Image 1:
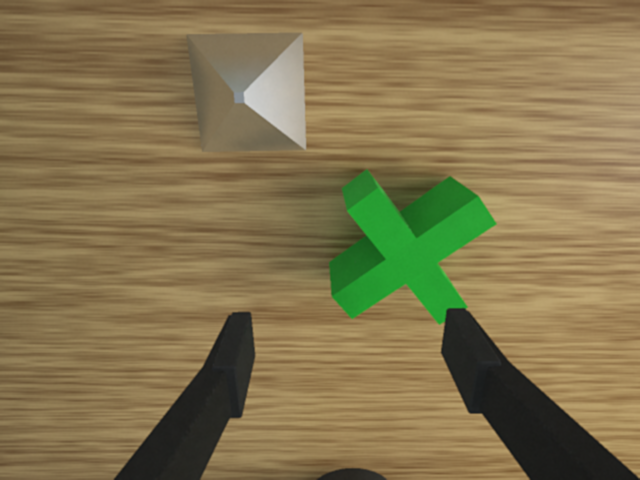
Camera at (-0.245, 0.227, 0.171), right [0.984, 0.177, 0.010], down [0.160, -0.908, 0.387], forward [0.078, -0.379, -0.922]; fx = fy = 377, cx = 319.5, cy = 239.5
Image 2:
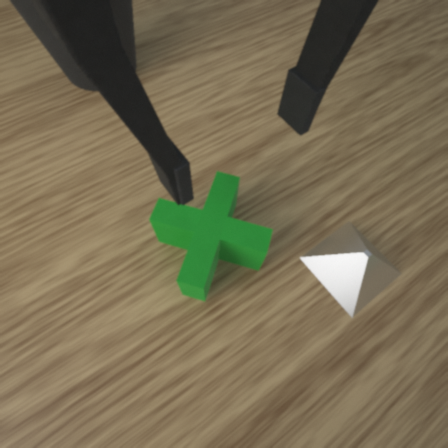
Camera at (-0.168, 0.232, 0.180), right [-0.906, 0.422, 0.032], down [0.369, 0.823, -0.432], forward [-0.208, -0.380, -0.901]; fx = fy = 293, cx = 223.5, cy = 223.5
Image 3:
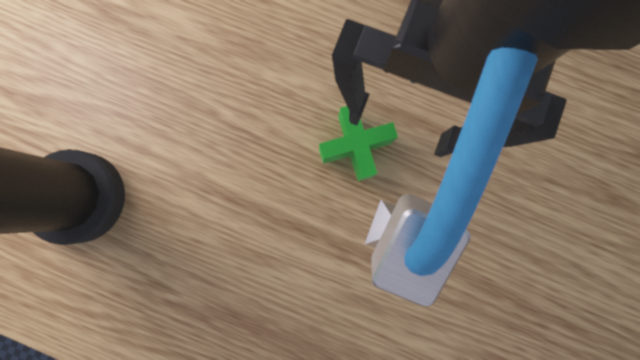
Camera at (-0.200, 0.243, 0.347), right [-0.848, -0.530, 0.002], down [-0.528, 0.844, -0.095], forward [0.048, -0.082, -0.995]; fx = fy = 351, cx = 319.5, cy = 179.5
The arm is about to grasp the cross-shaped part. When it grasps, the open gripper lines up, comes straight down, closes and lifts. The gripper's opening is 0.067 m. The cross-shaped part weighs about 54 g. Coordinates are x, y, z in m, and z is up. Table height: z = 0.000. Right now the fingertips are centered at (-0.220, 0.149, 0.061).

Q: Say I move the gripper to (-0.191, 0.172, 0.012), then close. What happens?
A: It's held firmly, and lifts cleanly.

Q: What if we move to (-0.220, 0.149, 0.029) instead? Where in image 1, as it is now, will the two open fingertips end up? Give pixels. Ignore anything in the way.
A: (265, 288) and (420, 286)

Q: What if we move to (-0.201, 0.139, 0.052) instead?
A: (302, 347) and (475, 344)
